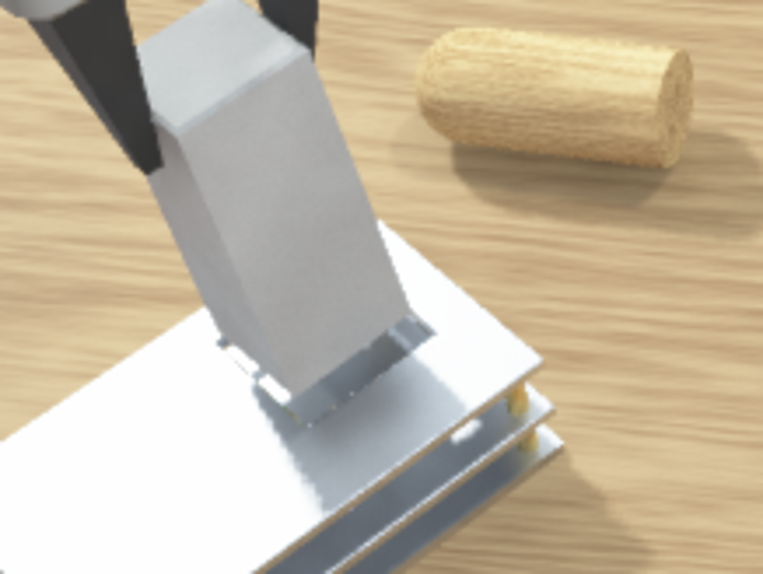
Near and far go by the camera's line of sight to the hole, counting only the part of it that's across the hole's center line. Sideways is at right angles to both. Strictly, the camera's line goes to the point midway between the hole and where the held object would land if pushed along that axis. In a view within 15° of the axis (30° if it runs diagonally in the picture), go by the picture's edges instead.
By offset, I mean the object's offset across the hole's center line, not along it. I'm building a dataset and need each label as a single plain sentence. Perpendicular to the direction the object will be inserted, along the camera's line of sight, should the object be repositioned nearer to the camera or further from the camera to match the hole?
It should be repositioned further from the camera.
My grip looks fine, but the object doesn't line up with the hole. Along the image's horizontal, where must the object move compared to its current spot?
To the right of it.
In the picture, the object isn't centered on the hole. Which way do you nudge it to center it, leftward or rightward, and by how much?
Rightward, 1.2 mm
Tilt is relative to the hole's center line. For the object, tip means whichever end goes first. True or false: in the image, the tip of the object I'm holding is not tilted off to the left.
True
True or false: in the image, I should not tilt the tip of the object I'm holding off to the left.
False
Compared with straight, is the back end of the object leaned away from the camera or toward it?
Away from the camera
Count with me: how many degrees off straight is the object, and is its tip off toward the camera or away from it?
4 degrees, toward the camera.
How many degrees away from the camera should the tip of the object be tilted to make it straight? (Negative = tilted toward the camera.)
4°
